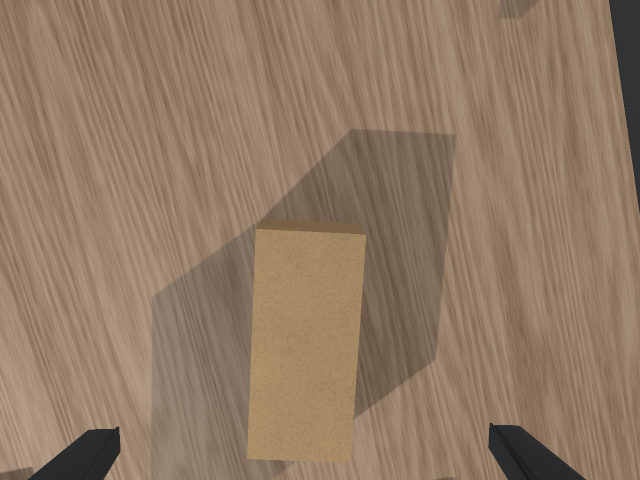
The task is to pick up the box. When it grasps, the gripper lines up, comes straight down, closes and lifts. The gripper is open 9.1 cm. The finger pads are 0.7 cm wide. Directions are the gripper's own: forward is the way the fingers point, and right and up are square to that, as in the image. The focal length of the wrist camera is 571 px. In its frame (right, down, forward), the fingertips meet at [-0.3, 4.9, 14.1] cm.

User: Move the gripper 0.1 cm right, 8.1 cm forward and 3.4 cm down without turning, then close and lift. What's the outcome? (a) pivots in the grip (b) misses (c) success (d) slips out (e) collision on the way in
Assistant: c
